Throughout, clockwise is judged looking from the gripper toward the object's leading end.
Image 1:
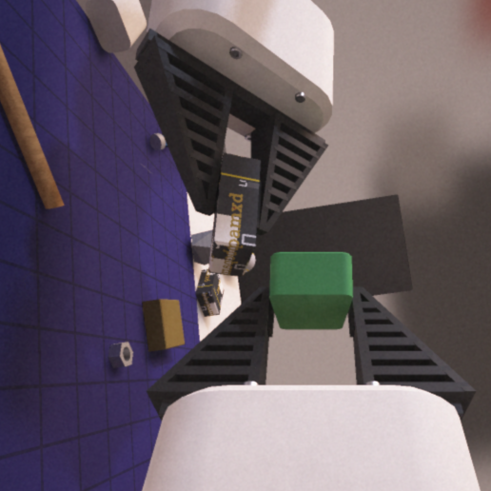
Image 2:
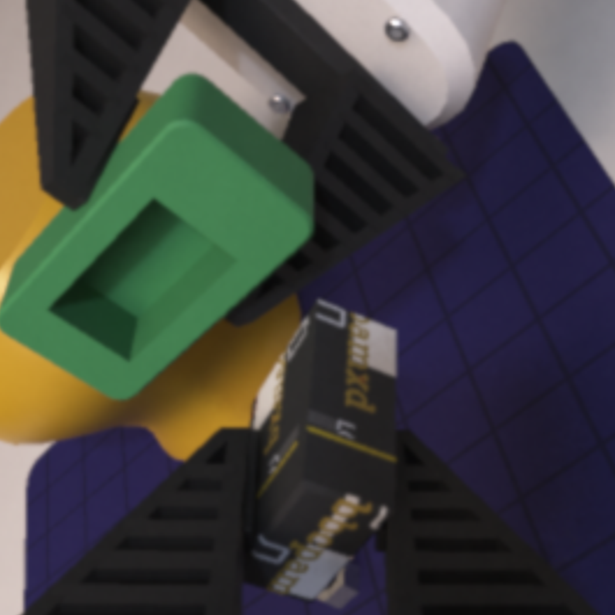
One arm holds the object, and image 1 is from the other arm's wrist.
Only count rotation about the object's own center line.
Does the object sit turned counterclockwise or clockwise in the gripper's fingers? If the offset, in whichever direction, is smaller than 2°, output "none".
clockwise
